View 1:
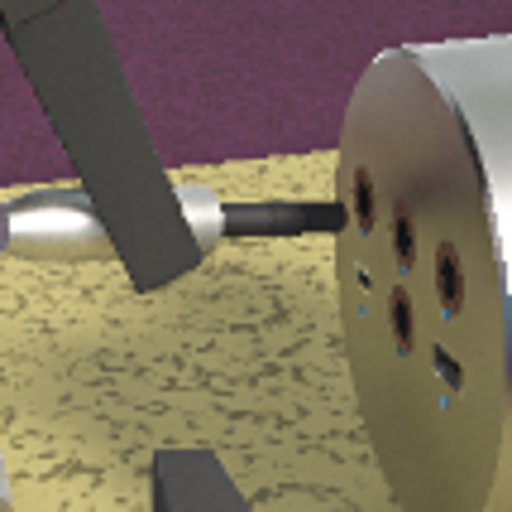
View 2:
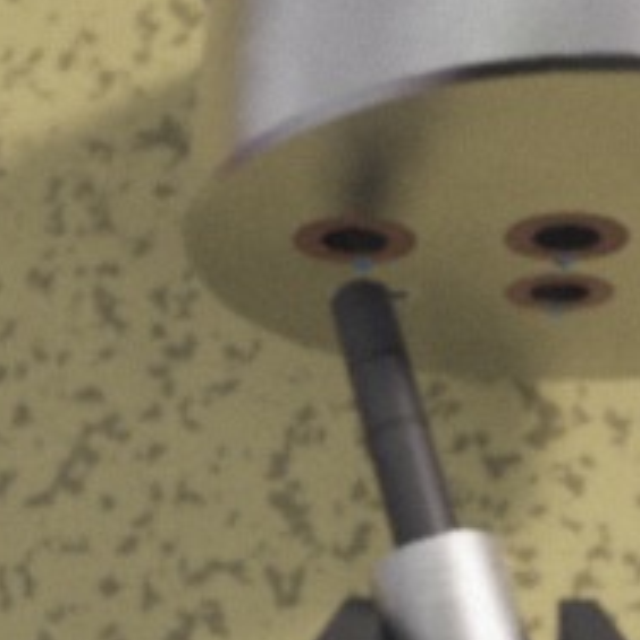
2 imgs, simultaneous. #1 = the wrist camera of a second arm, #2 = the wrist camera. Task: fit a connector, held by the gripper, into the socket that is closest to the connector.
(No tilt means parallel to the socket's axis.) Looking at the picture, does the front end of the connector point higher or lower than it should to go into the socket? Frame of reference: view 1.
lower

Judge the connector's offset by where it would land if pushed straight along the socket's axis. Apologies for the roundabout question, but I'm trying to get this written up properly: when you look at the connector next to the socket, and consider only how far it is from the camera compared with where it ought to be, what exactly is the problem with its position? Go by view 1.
It's too far from the camera

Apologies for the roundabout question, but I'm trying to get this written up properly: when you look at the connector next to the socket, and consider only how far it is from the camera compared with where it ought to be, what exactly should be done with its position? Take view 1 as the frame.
Move it closer to the camera

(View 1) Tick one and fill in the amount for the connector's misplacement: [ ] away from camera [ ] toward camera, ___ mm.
Away from camera, 1 mm

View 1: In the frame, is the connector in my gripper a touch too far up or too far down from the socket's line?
down

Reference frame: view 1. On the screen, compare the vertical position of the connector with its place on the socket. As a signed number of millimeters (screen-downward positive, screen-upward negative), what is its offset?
+3 mm

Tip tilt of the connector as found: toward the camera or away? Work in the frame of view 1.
As found, the tip is tilted 19° away from the camera.

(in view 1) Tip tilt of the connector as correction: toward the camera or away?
As correction, the tip should be tilted 19° toward the camera.
